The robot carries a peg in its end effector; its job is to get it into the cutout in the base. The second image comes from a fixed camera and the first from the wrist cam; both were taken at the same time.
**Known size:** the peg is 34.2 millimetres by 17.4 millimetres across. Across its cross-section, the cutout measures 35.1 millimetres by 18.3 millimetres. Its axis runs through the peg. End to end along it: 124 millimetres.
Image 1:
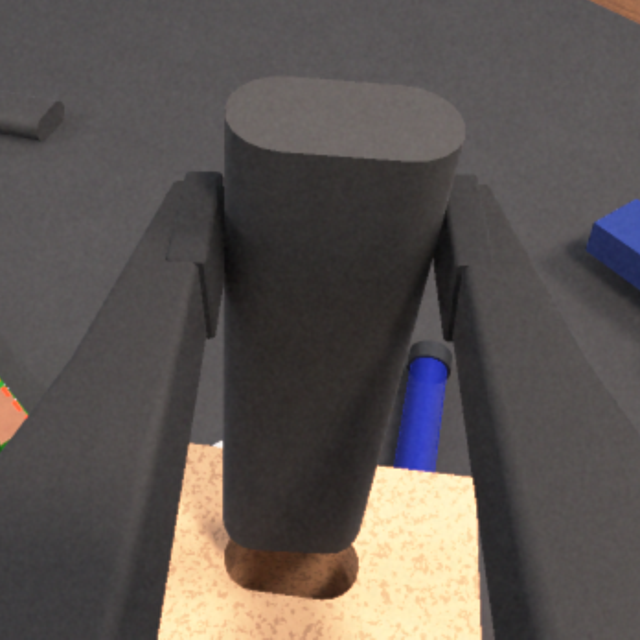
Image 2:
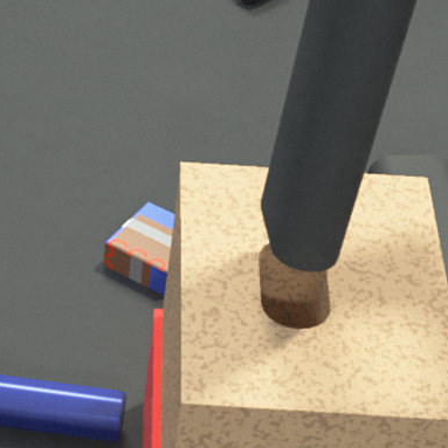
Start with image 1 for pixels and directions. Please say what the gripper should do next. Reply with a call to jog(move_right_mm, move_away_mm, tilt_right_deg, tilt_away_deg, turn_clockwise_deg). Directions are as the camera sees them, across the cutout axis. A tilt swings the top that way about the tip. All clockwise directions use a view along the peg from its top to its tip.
jog(-0.1, -1.8, -3, 4, 6)
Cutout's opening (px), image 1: (291, 559)
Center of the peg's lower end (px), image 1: (292, 516)
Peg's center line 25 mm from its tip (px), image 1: (299, 465)
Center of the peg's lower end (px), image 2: (298, 229)
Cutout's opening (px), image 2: (293, 282)
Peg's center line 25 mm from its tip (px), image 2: (321, 146)
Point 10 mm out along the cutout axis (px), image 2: (300, 254)
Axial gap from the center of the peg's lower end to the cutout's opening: 18 mm
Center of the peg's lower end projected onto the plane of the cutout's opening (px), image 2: (287, 282)
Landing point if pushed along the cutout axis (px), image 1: (291, 553)
